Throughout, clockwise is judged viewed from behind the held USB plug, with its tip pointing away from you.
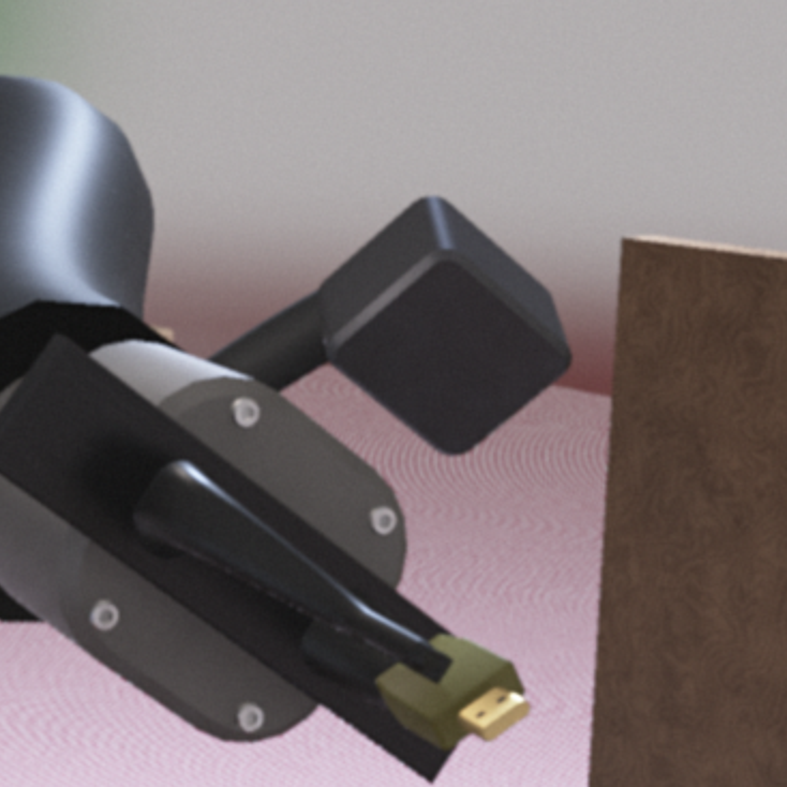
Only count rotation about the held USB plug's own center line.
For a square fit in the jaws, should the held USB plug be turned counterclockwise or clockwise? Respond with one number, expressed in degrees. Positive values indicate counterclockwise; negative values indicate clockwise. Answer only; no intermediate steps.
-24.6
